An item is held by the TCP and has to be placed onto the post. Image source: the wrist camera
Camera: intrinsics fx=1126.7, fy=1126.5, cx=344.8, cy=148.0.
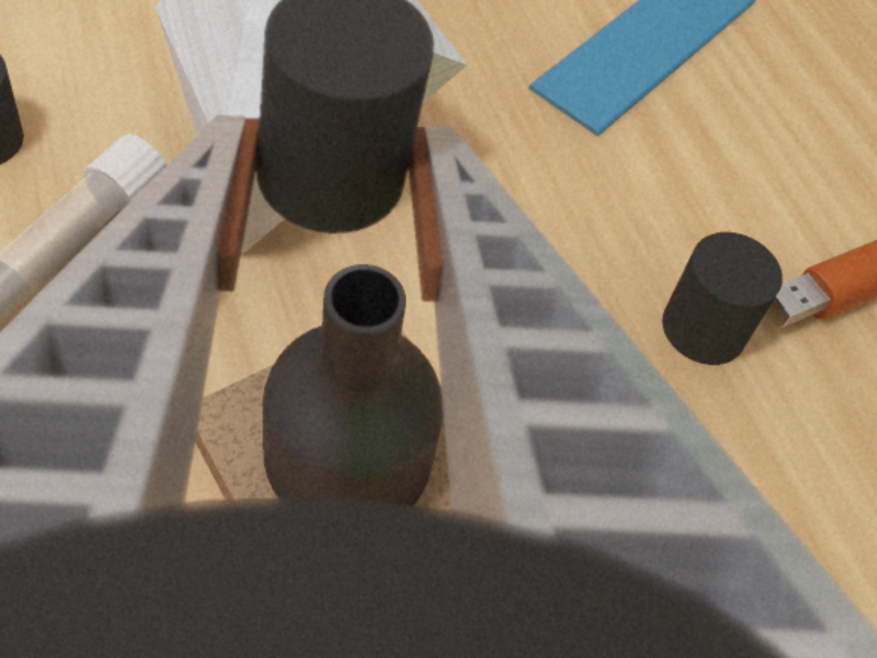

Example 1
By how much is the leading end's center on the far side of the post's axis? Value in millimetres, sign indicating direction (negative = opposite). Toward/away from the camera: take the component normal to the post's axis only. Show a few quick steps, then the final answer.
Leading end at [330, 174], post at [365, 297]
Gap along the axis ≈ 42.9 mm
Pushed straight on, it lands at [320, 342]
Its miss has a component of 48.7 px closer to the camera
Scale that way ≈ 5.25 px/mm
Offset = 48.7 / 5.25 = 9.3 mm
Answer: -9.3
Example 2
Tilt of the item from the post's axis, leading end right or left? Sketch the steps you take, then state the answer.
Leading end at [330, 174]
20 mm back along its center line: [345, 68]
If it were straight, that would be at [336, 68]
The difference has a component of 8.6 px right
At about 8.43 px/mm, that's 8.6 / 8.43 = 1.0 mm
Its tail end leans asin(1.0 / 20) = 3° that way, so its leading end points left
Answer: Left
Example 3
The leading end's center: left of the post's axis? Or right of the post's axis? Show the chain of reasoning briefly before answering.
Leading end at [330, 174], post at [365, 297]
Gap along the axis ≈ 42.9 mm
Pushed straight on, it lands at [320, 342]
Its miss has a component of 40.7 px left
Scale that way ≈ 6.11 px/mm
Offset = 40.7 / 6.11 = 6.7 mm
Answer: Left
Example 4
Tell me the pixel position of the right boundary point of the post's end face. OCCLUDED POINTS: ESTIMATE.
[406, 301]
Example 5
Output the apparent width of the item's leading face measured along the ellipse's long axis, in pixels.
148
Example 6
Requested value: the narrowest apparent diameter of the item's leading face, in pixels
114
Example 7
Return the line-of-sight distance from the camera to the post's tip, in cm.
18.9 cm
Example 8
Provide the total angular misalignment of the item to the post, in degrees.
3
